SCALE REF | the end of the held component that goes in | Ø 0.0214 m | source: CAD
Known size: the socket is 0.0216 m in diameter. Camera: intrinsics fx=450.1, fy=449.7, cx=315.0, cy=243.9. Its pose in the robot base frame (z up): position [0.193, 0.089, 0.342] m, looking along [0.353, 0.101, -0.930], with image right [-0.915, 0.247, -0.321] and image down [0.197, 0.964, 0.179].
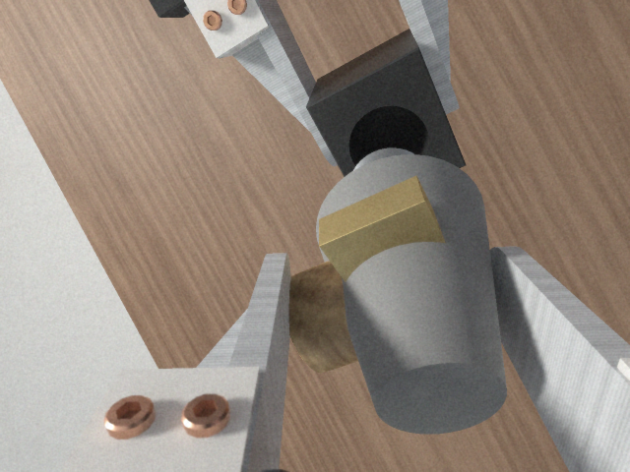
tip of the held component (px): [387, 180]
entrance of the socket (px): [388, 145]
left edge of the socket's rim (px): [349, 150]
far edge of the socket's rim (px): [391, 181]
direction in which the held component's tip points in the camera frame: [0.00, -0.64, 0.77]
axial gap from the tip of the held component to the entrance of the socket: 3 mm
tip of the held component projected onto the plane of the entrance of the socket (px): [387, 176]
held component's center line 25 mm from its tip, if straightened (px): [391, 226]
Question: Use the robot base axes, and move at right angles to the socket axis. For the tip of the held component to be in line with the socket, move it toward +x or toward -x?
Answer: -x
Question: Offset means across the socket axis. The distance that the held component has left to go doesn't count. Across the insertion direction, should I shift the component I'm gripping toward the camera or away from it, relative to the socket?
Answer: I should shift it toward the camera.
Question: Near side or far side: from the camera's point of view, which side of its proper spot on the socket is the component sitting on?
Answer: Far side
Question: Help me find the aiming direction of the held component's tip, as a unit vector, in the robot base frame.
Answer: [0.15, -0.54, -0.83]
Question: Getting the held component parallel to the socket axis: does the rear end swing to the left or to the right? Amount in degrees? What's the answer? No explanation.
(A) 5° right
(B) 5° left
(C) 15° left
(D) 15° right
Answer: B
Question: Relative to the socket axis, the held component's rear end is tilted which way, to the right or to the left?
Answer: right
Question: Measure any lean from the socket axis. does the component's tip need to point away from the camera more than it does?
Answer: yes
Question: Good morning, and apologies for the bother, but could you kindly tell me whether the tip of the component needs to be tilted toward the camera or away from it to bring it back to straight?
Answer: Away
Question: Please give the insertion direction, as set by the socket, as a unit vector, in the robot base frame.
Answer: [0.09, -0.41, -0.91]
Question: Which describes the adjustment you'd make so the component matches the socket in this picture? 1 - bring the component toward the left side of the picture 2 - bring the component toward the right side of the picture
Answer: 2
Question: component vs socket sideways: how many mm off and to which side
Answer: 1 mm, left
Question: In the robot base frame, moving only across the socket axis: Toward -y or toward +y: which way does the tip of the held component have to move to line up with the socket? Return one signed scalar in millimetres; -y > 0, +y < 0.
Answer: 8
